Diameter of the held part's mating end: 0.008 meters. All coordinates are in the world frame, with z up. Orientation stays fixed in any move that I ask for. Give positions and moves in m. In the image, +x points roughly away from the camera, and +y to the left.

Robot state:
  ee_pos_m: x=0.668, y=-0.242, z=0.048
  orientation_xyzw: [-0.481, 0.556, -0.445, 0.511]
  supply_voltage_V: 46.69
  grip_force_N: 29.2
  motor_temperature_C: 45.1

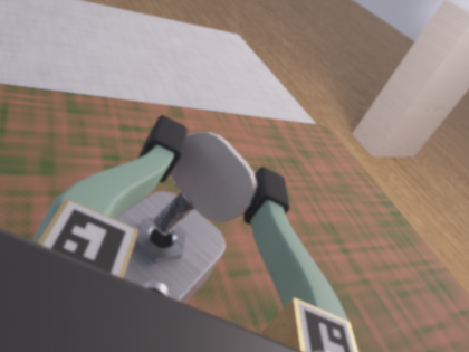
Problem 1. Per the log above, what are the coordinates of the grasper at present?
x=0.668, y=-0.242, z=0.048
